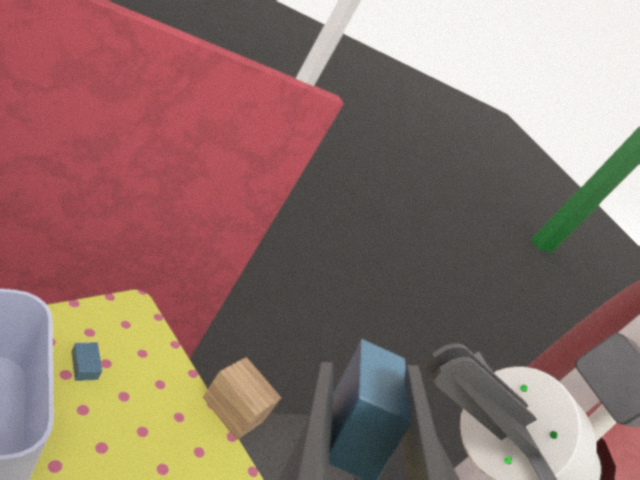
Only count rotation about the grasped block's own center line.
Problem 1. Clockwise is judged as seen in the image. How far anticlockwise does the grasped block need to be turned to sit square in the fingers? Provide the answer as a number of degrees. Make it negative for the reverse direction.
+24
